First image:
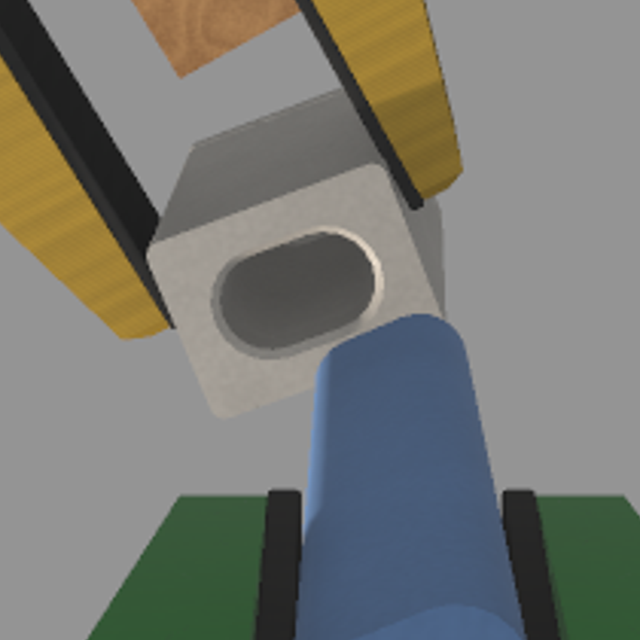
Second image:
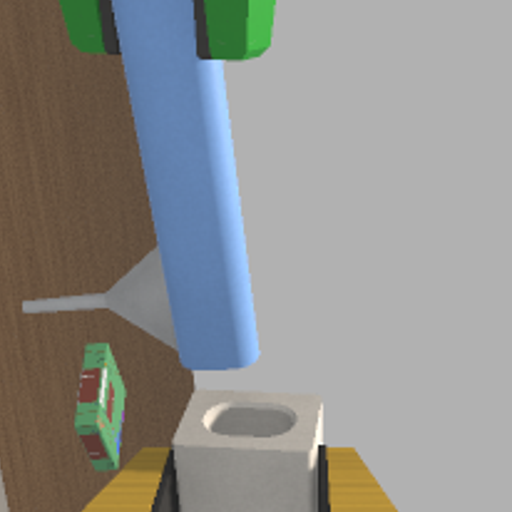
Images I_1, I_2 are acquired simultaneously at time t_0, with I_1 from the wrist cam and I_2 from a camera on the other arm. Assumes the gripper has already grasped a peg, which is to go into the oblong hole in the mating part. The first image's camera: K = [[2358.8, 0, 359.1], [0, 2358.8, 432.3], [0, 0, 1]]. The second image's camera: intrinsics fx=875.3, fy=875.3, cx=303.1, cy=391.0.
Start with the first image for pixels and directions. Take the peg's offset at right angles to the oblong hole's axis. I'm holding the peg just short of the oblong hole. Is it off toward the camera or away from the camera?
It's off away from the camera.
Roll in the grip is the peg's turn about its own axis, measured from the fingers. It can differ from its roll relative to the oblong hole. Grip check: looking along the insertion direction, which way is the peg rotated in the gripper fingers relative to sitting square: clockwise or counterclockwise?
Counterclockwise
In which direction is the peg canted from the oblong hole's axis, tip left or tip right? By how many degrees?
left, 1°
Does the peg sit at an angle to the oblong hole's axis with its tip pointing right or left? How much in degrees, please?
left, 1°
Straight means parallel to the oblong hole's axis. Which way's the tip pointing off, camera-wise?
Away from the camera.
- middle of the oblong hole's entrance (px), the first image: (297, 293)
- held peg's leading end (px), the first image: (391, 373)
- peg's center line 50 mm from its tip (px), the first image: (400, 530)
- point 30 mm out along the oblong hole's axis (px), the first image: (279, 395)
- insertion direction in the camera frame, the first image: [0.02, -0.33, 0.94]
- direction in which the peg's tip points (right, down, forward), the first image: [0.00, -0.25, 0.97]
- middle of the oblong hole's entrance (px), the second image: (250, 418)
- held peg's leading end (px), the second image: (219, 356)
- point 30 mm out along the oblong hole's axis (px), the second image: (240, 257)
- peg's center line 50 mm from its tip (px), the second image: (173, 68)
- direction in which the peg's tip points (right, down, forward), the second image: [0.08, 0.82, 0.57]
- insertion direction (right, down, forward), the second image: [0.02, 0.86, 0.51]
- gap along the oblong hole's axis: 7.7 mm
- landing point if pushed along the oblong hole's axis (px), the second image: (222, 393)
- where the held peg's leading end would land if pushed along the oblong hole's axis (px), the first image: (392, 347)
